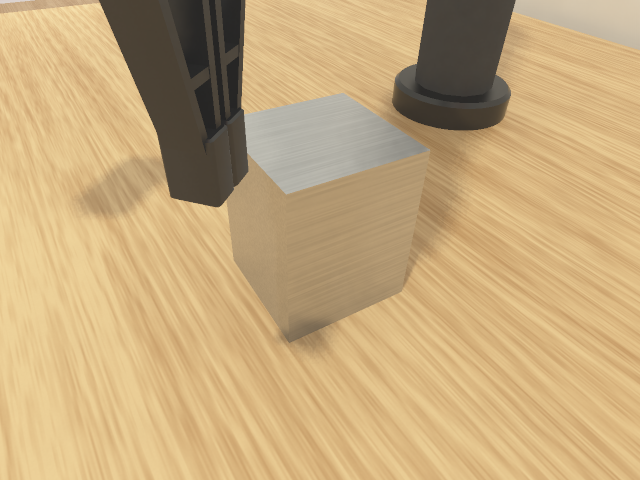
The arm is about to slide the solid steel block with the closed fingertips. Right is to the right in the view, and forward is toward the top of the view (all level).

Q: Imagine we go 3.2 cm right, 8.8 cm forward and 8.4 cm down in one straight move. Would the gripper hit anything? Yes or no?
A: Yes
